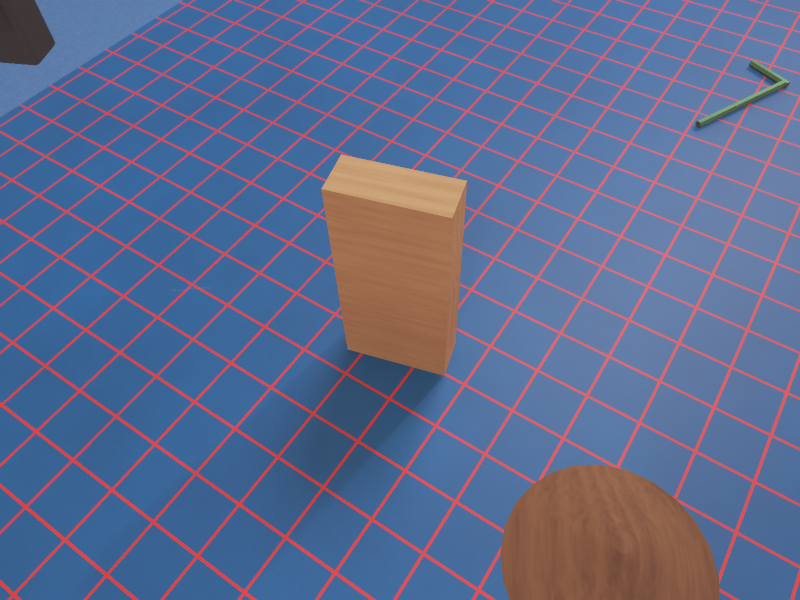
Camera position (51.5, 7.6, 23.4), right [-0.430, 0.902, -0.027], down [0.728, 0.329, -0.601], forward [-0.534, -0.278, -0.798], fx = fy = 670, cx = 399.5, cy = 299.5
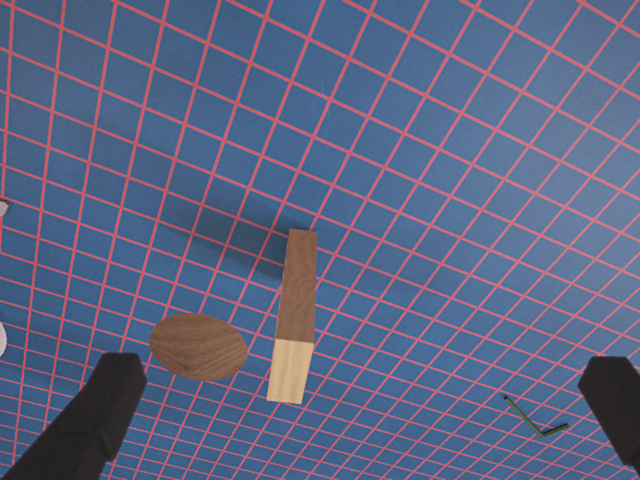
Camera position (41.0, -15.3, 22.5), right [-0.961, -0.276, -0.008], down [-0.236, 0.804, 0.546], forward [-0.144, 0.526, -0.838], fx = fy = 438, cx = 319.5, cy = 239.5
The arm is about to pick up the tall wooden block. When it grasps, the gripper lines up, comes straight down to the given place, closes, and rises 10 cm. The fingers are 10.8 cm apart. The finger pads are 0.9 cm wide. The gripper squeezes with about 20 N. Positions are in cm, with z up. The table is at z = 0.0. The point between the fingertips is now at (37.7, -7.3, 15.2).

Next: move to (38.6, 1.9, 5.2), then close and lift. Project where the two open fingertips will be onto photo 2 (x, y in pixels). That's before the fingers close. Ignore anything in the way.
(178, 330) and (376, 331)

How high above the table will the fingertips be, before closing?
5.2 cm

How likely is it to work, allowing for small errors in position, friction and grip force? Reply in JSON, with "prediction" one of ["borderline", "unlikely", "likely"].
{"prediction": "likely"}
